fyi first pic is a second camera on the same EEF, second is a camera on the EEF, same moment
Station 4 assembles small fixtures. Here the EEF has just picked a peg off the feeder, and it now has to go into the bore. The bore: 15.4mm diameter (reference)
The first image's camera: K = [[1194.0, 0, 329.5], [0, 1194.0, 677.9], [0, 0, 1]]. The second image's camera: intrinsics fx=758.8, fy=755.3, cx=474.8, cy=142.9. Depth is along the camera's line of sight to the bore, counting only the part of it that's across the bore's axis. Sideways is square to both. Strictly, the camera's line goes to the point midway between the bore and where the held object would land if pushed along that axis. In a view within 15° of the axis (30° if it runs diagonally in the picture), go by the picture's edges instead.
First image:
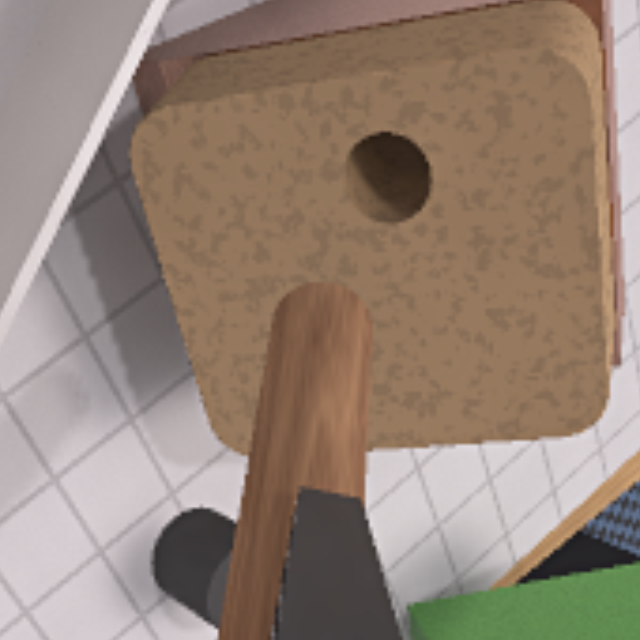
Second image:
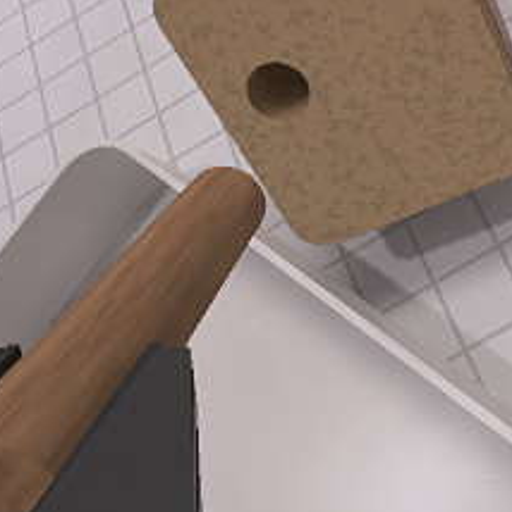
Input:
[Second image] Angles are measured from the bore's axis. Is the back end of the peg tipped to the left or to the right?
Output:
left

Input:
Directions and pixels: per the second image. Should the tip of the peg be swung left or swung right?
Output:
It should be swung left.

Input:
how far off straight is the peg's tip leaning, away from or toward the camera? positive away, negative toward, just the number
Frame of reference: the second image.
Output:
+7.3°

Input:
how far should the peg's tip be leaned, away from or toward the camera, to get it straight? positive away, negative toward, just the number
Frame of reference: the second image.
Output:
-7.3°
